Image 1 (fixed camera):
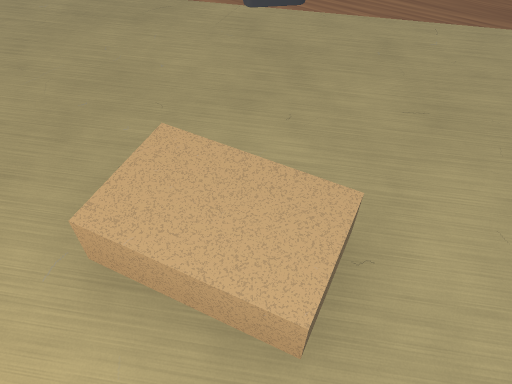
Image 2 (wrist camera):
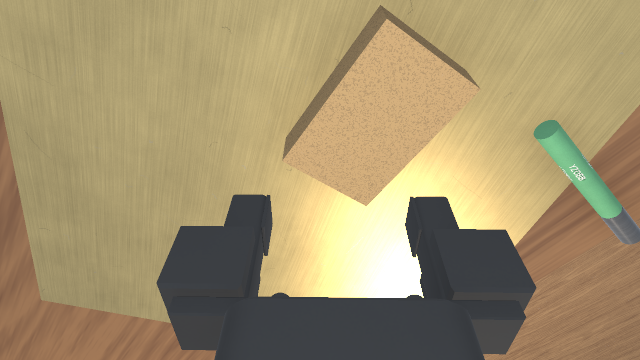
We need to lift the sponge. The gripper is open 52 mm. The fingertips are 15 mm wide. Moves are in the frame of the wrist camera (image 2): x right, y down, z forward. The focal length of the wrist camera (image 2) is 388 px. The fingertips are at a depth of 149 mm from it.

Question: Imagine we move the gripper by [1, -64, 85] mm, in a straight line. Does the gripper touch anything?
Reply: Yes

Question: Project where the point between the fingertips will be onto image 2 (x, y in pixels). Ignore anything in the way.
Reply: [334, 93]

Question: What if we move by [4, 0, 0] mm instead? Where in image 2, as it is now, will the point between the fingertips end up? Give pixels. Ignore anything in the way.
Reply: [348, 209]

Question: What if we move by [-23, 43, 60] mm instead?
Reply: [290, 282]

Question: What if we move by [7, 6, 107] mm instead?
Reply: [341, 206]

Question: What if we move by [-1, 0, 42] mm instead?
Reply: [332, 203]
